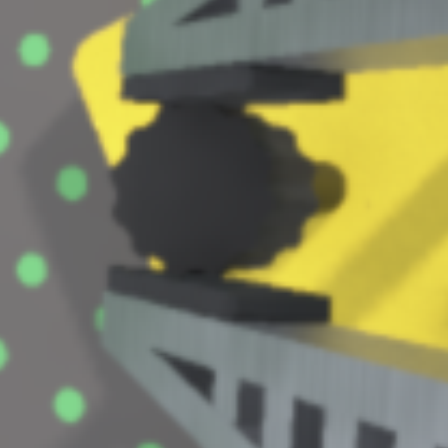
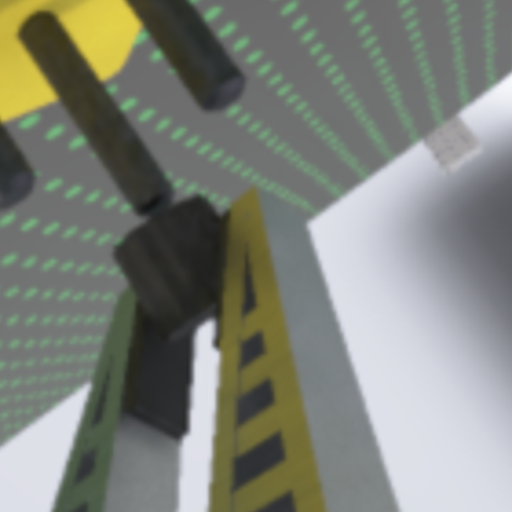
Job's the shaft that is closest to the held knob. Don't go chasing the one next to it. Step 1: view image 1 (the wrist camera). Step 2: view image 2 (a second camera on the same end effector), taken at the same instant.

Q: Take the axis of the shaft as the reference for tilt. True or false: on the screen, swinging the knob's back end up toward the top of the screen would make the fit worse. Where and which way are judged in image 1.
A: True
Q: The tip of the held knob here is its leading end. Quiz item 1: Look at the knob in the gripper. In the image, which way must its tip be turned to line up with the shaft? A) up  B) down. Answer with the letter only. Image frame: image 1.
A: A
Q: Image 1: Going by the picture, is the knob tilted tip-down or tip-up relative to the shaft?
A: tip-down
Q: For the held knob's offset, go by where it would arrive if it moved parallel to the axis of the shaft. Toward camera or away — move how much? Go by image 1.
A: 1.5 mm away from the camera.
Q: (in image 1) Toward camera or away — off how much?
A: 1.5 mm toward the camera.
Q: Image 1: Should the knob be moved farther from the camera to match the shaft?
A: Yes
